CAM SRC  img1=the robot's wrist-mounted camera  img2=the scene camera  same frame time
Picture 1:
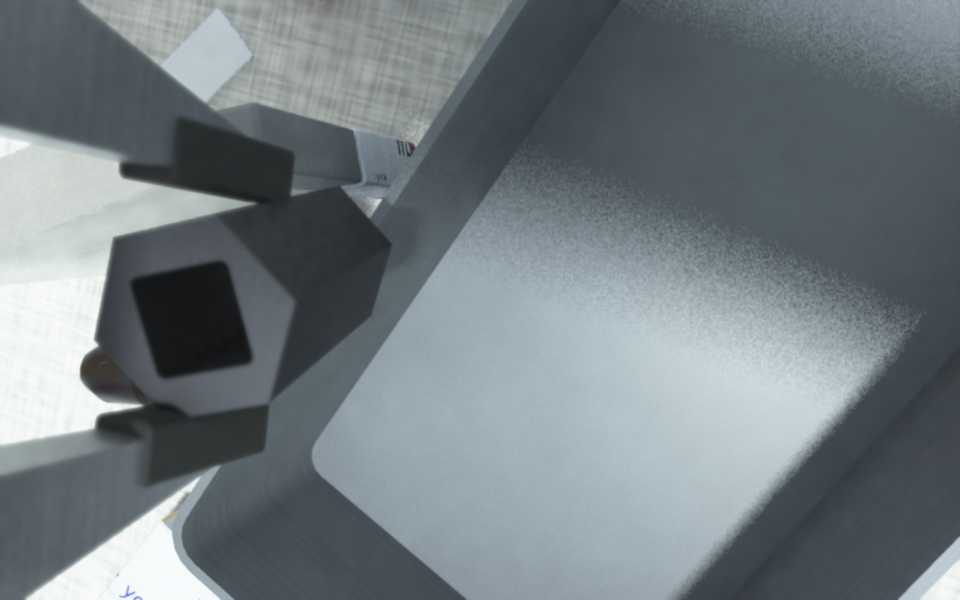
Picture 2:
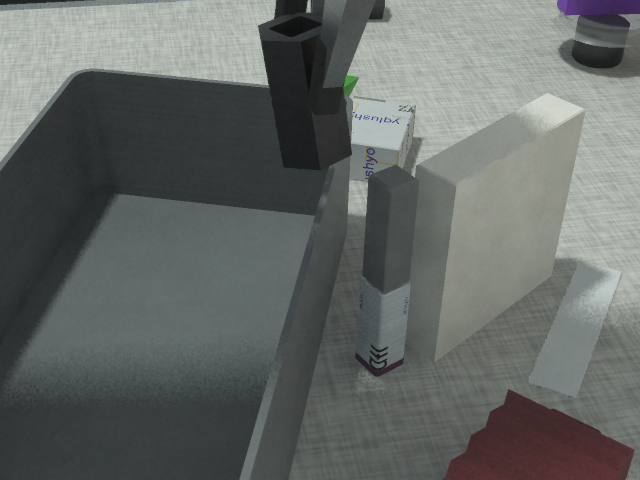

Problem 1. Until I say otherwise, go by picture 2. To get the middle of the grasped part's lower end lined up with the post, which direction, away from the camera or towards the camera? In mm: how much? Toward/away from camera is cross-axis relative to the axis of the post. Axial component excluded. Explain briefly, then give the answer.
Picture 2: leading end at [315, 152], post at [394, 176]
Picture 1: leading end at [320, 258], post at [229, 141]
Let g be the gap along the axis, d the offset away from picture 2's camera, and s the offset to the right in picture 2
s ≈ -27.0 mm
In picture 2 it looks 6.0 mm out along the axis: 0.84 g + 0.54 d + 0.03 s = 6.0
In picture 1 it looks 17.3 mm across the axis (down is positive): 0.94 d - 0.34 s = 17.3
Solving: g = 2.6 mm, d = 8.6 mm
=> 8.6 mm towards
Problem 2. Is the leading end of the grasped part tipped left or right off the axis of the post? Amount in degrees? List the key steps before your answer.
Leading end at [315, 152]
30 mm back along its center line: [303, 71]
If it were straight, that would be at [317, 73]
The difference has a component of 14.8 px left
At about 3.08 px/mm, that's 14.8 / 3.08 = 4.8 mm
Its back end leans asin(4.8 / 30) = 9° that way, so its leading end points right
=> 9° right
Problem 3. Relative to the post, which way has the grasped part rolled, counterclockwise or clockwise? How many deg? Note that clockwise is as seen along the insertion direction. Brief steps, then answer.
Across its leading end, its midline runs from [285, 167] to [344, 138]
Matched to the post, that would run from [285, 166] to [345, 138]
So it's rolled about 2° counterclockwise
=> 2° counterclockwise
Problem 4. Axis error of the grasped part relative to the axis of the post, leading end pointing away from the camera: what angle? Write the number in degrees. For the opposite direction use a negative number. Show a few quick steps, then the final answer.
Leading end at [315, 152]
30 mm back along its center line: [303, 71]
If it were straight, that would be at [317, 73]
The difference has a component of 2.1 px away from the camera
At about 1.42 px/mm, that's 2.1 / 1.42 = 1.5 mm
Its back end leans asin(1.5 / 30) = 3° that way, so its leading end points towards the camera
=> -3
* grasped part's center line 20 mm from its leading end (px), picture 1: [275, 280]
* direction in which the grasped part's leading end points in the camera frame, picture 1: [0.14, -0.22, 0.97]
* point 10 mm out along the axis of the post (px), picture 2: [396, 150]
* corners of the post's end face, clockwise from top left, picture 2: [371, 173], [396, 164], [416, 178], [391, 188]
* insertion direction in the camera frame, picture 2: [-0.02, 0.80, 0.59]
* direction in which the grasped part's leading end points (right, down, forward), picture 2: [0.13, 0.83, 0.54]
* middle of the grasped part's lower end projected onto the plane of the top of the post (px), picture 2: [315, 158]
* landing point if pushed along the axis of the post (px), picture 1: [326, 257]
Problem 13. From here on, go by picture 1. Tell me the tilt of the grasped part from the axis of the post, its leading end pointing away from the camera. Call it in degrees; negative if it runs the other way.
7
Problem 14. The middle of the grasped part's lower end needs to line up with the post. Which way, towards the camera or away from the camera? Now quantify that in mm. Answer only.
20.2 mm away
